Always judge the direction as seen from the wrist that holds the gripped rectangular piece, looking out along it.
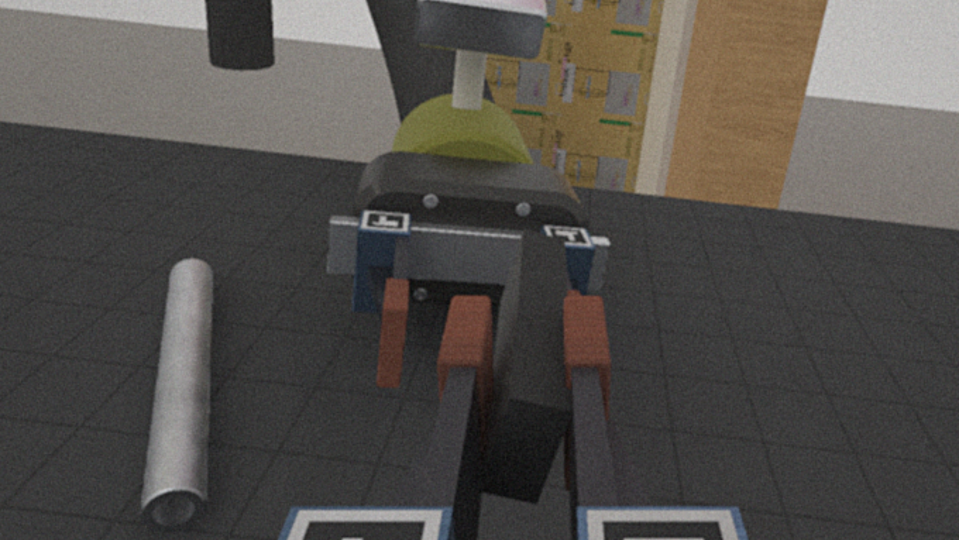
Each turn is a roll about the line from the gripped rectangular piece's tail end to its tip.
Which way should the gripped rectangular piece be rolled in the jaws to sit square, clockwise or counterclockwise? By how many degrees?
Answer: 16 deg counterclockwise

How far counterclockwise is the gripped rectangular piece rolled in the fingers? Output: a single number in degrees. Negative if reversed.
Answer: -16

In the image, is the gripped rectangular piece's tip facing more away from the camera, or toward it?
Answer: Away
